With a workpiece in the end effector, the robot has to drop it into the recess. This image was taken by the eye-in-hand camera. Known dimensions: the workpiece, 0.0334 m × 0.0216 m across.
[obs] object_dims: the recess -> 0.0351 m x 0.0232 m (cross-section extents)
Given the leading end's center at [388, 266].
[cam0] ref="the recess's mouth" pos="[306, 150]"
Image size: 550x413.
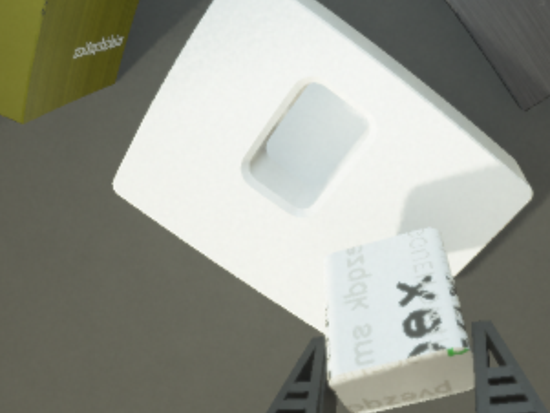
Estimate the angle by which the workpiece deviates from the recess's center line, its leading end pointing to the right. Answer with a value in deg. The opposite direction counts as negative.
-14
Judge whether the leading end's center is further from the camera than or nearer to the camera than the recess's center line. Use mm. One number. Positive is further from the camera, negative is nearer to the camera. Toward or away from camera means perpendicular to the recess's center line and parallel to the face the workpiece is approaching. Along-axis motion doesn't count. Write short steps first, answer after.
Leading end at [388, 266], recess at [306, 150]
Gap along the axis ≈ 12.4 mm
Pushed straight in, it lands at [390, 246]
Its miss has a component of 68.4 px further from the camera
Scale that way ≈ 3.18 px/mm
Offset = 68.4 / 3.18 = 21.5 mm
=> 21.5
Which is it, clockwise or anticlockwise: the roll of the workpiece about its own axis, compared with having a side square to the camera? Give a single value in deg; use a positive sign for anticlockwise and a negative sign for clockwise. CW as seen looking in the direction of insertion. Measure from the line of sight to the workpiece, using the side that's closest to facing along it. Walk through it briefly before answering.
Across its leading end, its midline runs from [332, 280] to [446, 251]
Square to the camera, that would run from [329, 275] to [447, 257]
So it's rolled about 9° anticlockwise
=> 9
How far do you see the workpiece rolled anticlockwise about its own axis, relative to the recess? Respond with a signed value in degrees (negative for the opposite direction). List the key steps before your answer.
Across its leading end, its midline runs from [332, 280] to [446, 251]
Matched to the recess, that would run from [353, 298] to [427, 229]
So it's rolled about 37° clockwise
=> -37
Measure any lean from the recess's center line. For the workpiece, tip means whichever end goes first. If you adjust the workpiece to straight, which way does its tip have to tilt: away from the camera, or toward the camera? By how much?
Away from the camera, 15 degrees
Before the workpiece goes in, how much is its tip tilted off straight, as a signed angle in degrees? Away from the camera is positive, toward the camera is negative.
-15°
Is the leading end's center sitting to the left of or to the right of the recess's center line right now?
right
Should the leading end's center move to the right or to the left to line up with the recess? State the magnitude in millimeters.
left, 31.6 mm
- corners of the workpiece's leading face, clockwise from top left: [319, 256], [439, 224], [452, 275], [343, 303]
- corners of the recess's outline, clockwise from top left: [309, 76], [376, 127], [304, 217], [241, 173]
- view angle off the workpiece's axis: 48°
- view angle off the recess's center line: 20°
